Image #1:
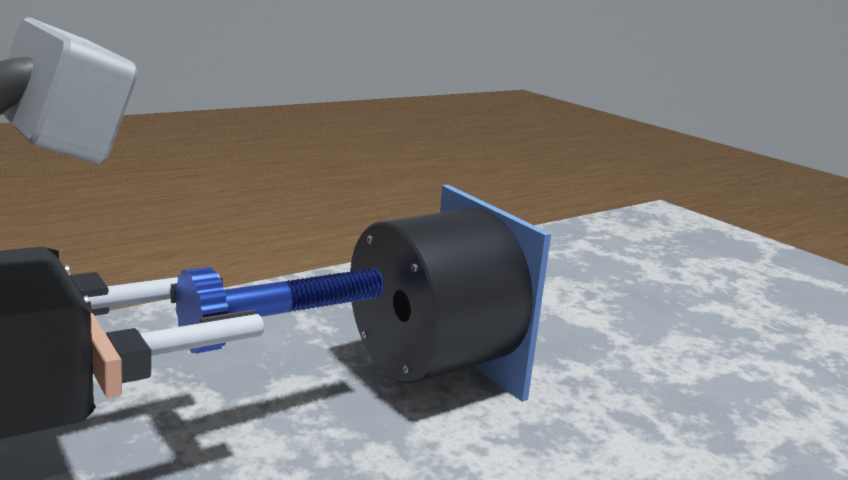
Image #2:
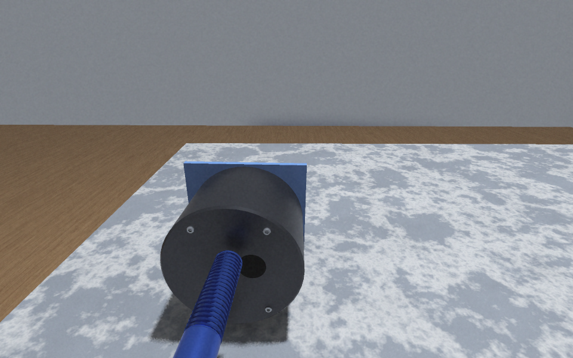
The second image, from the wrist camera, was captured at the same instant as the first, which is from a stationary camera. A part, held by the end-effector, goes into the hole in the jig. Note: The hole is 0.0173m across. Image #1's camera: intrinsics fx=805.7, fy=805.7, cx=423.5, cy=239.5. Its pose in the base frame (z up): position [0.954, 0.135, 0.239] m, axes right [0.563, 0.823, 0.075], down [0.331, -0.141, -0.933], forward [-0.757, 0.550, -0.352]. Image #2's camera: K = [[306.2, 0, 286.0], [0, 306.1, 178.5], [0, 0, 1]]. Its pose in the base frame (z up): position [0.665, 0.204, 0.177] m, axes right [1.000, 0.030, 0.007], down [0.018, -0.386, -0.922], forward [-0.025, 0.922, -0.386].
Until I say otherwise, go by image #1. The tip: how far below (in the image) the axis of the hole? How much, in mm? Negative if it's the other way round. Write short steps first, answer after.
Tip at [376, 282], hole at [401, 305]
Gap along the axis ≈ 9.3 mm
Pushed straight in, it lands at [391, 279]
Its miss has a component of 27.9 px toward the top of the picture
Scale that way ≈ 1.91 px/mm
Offset = 27.9 / 1.91 = 14.6 mm
=> -14.6
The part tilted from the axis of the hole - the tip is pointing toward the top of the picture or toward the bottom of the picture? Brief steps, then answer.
Tip at [376, 282]
50 mm back along its center line: [288, 296]
If it were straight, that would be at [288, 300]
The difference has a component of 3.7 px toward the top of the picture
At about 2.05 px/mm, that's 3.7 / 2.05 = 1.8 mm
Its rear end leans asin(1.8 / 50) = 2° that way, so its tip points toward the bottom of the picture
=> down
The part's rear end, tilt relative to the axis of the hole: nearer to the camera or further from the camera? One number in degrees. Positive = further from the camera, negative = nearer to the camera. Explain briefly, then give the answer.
Tip at [376, 282]
50 mm back along its center line: [288, 296]
If it were straight, that would be at [288, 300]
The difference has a component of 0.7 px nearer to the camera
At about 0.83 px/mm, that's 0.7 / 0.83 = 0.8 mm
Its rear end leans asin(0.8 / 50) = 1° that way, so its tip points further from the camera
=> -1
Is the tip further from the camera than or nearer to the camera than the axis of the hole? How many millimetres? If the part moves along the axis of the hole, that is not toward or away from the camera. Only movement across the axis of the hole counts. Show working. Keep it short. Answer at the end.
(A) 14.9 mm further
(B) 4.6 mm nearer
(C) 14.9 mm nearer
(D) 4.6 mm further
Image #1: tip at [376, 282], hole at [401, 305]
Image #2: tip at [228, 261], hole at [251, 266]
Let g be the gap along the axis, d the offset away from image #1's camera, and s the offset downward in image #1
s ≈ -14.6 mm
In image #1 it looks 10.2 mm out along the axis: 0.86 g + 0.51 d + 0.01 s = 10.2
In image #2 it looks -13.0 mm across the axis (right is positive): -0.76 d + 0.65 s = -13.0
Solving: g = 9.3 mm, d = 4.6 mm
=> D
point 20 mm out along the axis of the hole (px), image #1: [368, 313]
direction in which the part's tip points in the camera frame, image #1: [0.82, -0.10, 0.56]
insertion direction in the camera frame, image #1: [0.82, -0.14, 0.55]
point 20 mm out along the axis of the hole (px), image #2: [246, 290]
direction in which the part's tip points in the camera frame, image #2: [0.03, -0.35, 0.94]
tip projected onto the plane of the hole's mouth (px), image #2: [232, 251]
